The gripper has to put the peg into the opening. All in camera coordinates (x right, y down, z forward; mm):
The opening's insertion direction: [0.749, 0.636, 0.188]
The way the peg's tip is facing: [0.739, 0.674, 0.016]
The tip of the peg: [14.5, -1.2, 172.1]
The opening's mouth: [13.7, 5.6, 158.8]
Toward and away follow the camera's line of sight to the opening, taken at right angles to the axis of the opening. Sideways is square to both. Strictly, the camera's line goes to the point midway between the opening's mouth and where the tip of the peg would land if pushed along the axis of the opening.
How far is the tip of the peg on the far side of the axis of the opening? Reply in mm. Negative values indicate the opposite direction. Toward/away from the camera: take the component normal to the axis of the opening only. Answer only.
14
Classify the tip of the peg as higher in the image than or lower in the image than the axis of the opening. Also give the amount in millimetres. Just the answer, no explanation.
Higher, 5 mm
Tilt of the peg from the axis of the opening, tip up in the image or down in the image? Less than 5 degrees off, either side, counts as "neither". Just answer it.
neither
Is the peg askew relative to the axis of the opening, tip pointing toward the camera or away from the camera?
Toward
